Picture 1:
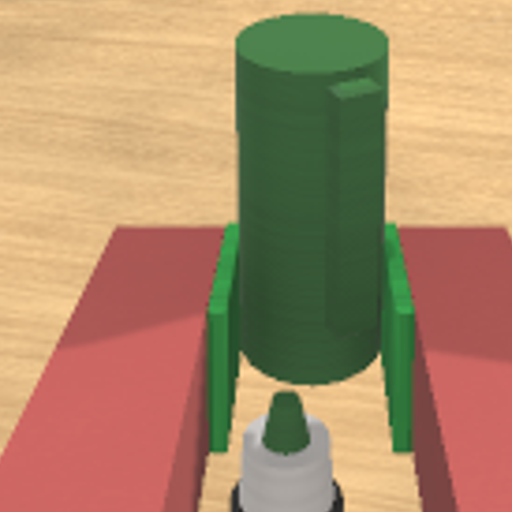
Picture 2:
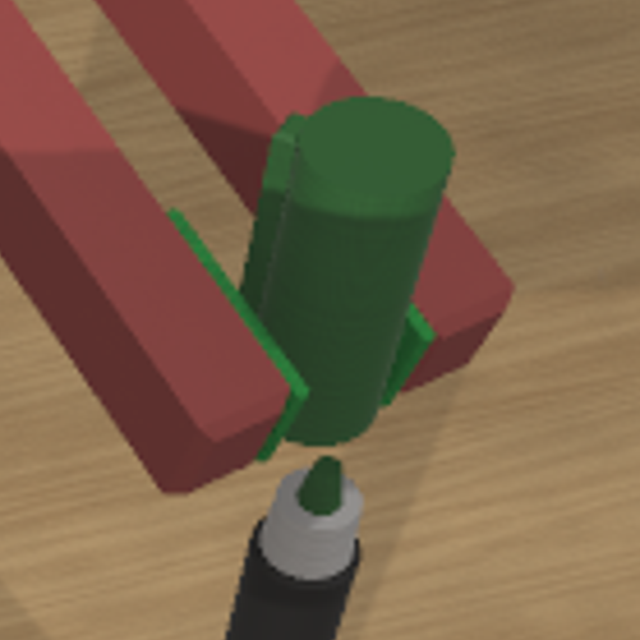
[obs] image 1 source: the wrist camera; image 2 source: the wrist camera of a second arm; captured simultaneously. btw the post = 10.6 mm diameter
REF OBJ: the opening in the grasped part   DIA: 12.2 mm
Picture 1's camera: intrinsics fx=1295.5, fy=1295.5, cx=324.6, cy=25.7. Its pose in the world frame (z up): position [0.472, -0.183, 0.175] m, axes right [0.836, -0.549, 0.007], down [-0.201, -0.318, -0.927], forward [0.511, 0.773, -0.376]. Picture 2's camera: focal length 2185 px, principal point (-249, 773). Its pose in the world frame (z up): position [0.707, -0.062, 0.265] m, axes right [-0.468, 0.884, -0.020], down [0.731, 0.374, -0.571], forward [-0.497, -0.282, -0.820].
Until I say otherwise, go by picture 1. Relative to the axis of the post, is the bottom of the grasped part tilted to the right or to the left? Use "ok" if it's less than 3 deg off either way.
ok

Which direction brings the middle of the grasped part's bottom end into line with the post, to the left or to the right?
Left

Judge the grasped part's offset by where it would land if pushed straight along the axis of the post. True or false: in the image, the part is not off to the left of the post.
True

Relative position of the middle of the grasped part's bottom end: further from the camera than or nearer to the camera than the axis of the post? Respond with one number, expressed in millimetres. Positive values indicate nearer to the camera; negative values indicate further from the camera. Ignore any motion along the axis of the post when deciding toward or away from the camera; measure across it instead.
3

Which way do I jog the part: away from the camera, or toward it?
away
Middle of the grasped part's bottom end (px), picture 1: (311, 343)
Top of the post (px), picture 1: (286, 399)
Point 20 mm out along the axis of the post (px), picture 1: (285, 238)
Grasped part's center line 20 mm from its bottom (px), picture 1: (311, 171)
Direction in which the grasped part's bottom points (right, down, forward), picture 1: [-0.01, 0.93, 0.38]
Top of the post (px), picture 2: (328, 466)
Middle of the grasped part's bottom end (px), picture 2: (309, 399)
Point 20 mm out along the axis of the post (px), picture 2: (366, 332)
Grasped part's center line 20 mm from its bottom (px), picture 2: (347, 256)
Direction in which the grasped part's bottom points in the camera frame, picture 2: [0.02, 0.57, 0.82]
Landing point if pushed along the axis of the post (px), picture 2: (293, 458)
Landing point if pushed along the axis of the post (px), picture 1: (310, 416)

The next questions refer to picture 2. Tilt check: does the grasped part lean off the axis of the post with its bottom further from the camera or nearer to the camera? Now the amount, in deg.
0 deg

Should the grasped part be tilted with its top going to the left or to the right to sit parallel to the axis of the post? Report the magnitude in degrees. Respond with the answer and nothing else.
0 deg
